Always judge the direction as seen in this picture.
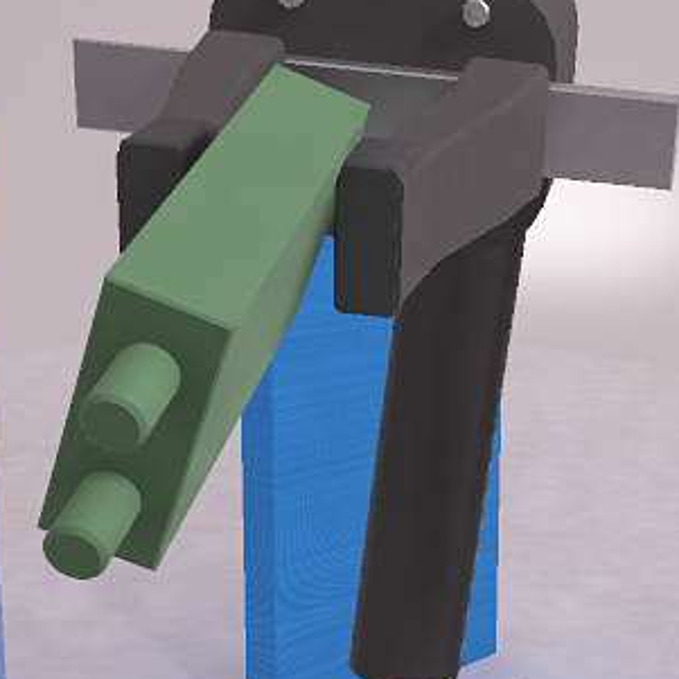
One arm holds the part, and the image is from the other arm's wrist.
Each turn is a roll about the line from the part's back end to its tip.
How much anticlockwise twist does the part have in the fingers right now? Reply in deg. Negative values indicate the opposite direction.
-19
